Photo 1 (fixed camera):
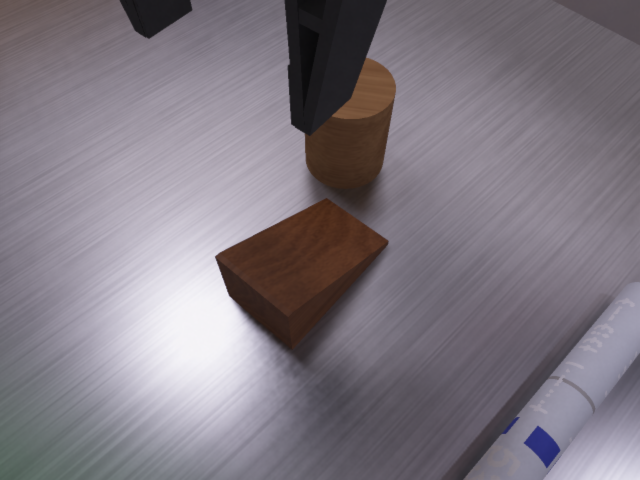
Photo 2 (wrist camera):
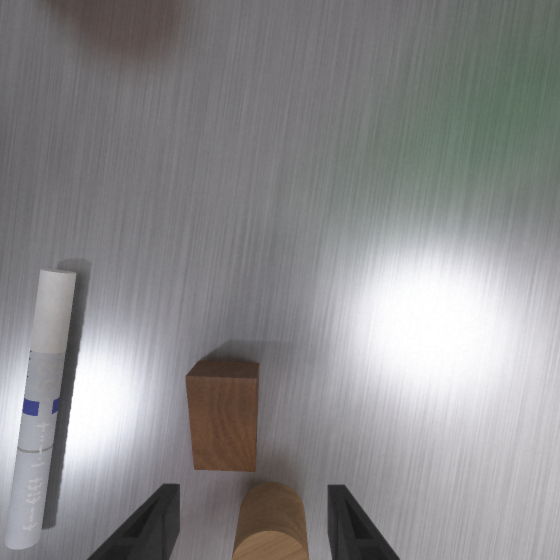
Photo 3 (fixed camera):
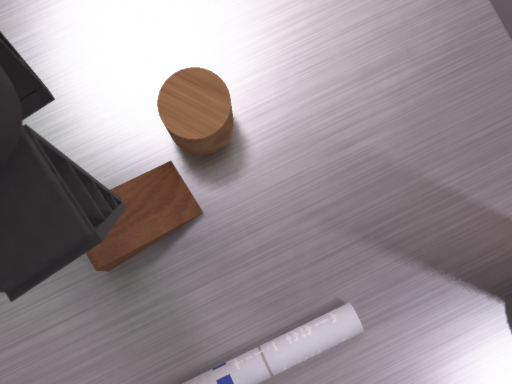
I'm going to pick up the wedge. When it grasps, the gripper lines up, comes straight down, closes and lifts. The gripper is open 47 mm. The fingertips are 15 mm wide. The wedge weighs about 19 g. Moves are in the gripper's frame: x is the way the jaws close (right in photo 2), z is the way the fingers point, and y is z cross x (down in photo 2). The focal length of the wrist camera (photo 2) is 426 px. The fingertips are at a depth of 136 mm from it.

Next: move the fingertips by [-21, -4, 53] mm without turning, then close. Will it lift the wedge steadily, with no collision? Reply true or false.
false

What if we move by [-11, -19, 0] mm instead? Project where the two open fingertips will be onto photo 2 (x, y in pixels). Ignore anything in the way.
[145, 448] and [293, 449]

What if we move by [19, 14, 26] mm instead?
[245, 504] and [369, 504]

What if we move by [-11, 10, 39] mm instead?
[176, 476] and [290, 476]

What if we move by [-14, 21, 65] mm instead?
[182, 470] and [281, 471]

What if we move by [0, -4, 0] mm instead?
[180, 494] and [327, 495]

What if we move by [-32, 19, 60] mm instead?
[141, 472] and [243, 472]
